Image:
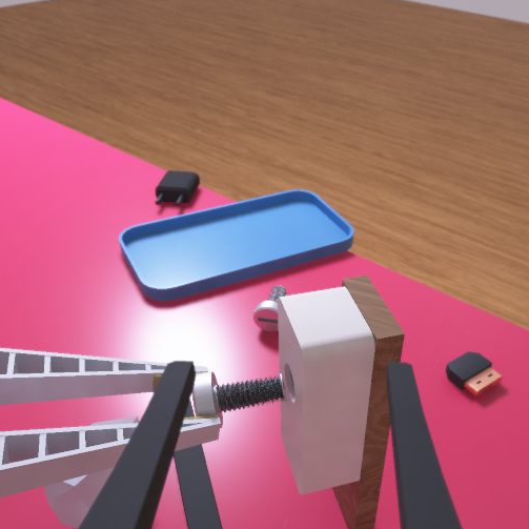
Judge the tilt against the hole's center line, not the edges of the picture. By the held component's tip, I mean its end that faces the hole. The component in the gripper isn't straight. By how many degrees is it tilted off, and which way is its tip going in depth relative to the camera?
11°, tip toward the camera
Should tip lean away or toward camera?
away
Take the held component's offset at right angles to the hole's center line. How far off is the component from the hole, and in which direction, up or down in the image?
1.5 mm down
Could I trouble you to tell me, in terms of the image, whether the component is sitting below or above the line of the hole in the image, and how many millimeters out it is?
Below, 1.5 mm
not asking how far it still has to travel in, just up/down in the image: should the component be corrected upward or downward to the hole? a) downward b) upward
b
